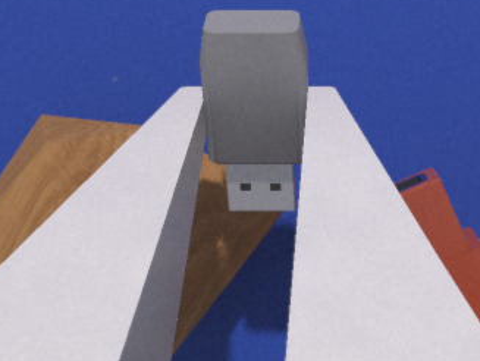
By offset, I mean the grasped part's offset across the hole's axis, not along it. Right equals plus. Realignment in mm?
21.0 mm

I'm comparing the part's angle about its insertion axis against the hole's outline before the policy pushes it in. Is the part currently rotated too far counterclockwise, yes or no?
No.

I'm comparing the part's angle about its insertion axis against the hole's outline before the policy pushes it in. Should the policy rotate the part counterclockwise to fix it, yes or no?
Yes.

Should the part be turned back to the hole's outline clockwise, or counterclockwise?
counterclockwise

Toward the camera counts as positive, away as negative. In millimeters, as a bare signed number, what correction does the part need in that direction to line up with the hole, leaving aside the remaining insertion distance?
12.1

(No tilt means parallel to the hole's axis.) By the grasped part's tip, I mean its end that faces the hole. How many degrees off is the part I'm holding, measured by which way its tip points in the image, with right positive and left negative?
-18°

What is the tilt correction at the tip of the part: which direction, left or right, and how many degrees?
Right, 18°

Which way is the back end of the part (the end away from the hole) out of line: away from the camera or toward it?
Toward it
